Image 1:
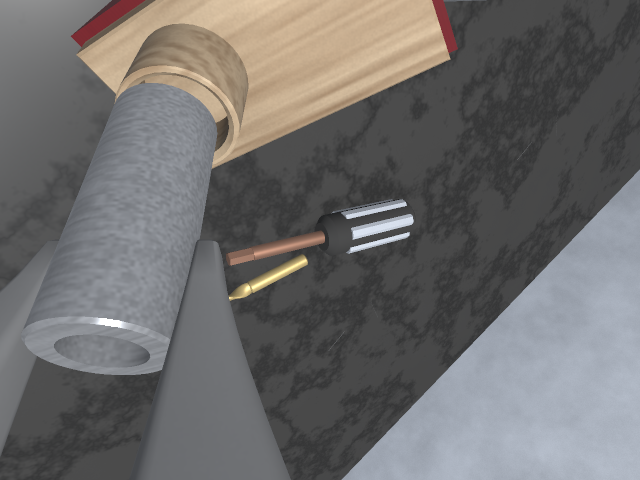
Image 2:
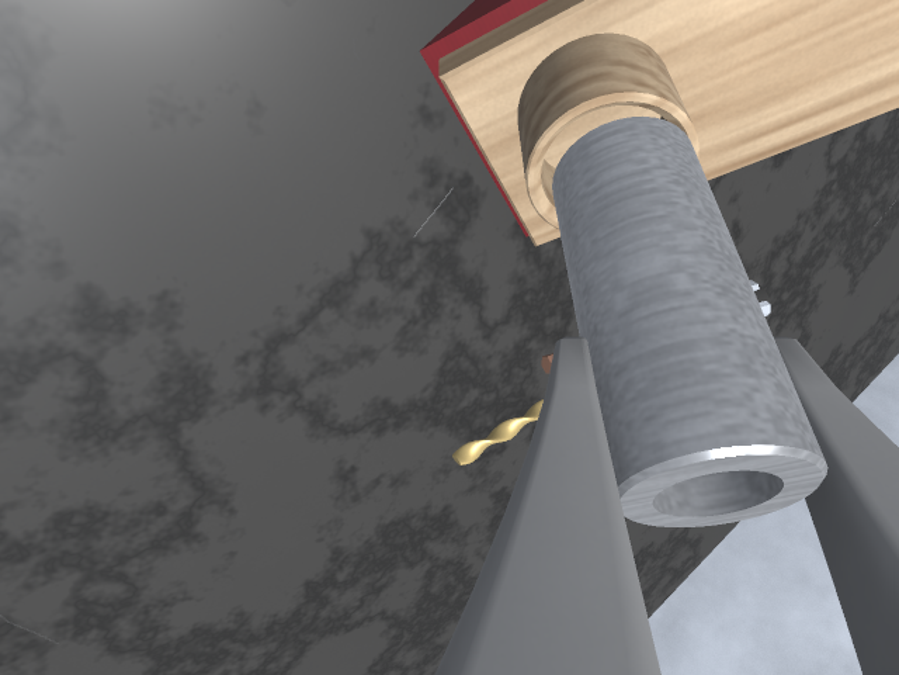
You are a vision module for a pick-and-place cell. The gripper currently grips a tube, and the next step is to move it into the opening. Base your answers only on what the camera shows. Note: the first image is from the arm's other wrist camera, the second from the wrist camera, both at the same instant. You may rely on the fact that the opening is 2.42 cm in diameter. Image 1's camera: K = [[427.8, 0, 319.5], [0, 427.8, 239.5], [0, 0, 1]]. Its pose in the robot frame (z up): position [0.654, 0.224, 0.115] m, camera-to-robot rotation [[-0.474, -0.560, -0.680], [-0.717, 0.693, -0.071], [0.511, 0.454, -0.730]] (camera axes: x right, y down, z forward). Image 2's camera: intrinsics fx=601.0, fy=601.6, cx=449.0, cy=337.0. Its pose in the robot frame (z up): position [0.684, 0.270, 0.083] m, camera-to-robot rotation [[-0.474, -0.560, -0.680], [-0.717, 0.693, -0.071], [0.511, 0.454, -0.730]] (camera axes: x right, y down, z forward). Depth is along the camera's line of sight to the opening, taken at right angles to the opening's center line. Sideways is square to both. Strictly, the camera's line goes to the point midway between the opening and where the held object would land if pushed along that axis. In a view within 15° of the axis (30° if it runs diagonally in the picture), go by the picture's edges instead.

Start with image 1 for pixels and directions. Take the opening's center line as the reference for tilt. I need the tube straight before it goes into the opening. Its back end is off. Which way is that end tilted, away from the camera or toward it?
Away from the camera.
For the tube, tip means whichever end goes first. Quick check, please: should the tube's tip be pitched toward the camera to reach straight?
No
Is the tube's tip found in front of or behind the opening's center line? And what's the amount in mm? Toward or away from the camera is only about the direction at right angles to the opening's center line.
3 mm in front
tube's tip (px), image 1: x=166, y=126
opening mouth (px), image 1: x=178, y=123
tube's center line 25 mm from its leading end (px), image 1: x=143, y=210
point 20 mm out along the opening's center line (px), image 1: x=159, y=178
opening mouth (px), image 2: x=610, y=173
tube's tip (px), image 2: x=622, y=177
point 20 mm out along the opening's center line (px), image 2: x=632, y=251
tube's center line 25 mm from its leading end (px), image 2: x=657, y=295
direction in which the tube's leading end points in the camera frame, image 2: [-0.03, -0.81, 0.58]
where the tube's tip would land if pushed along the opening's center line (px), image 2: x=614, y=153
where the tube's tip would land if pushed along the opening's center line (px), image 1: x=173, y=109
